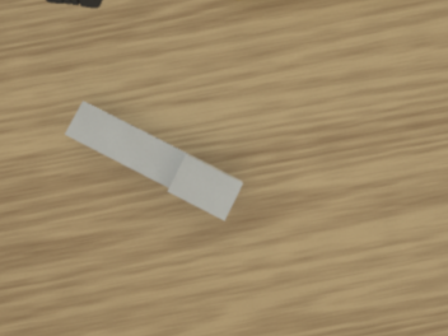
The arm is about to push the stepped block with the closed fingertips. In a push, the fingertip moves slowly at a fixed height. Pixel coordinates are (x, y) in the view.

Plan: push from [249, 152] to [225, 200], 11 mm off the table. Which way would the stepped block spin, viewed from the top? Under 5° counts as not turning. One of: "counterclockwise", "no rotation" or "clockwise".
clockwise
